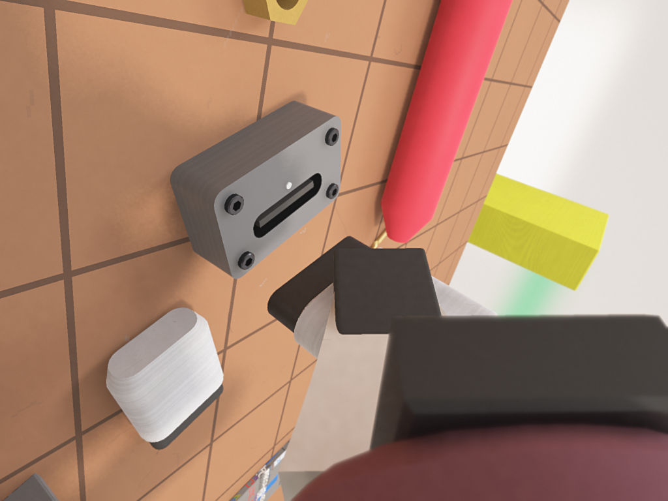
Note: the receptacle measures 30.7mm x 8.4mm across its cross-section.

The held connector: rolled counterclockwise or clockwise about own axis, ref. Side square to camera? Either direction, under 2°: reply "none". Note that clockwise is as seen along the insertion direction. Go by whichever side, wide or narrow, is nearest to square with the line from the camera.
Clockwise
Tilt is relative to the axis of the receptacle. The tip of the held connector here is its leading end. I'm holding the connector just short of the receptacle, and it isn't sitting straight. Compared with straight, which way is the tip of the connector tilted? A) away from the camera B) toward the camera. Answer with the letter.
A
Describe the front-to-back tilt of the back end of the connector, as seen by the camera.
Leaning toward the camera
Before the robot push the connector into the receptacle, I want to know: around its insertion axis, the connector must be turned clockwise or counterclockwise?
Counterclockwise
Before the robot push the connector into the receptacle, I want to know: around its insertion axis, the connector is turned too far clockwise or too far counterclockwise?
Too far clockwise
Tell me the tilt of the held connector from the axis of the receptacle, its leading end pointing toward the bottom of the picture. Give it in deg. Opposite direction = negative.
-3
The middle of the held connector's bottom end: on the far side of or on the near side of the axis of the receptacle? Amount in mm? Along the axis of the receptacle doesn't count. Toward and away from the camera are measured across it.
Near side, 14 mm
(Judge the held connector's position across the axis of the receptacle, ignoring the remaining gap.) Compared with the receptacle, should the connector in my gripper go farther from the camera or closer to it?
It should go farther from the camera.
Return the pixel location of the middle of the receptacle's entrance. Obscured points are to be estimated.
x=289, y=204
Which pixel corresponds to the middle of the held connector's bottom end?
x=312, y=272
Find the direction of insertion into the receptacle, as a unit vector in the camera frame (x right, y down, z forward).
[-0.79, -0.43, 0.43]
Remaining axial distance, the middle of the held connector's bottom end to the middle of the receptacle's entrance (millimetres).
25 mm
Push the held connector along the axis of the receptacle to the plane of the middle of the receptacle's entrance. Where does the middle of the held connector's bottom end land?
x=242, y=231
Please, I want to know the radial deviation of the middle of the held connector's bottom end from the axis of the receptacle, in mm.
19 mm
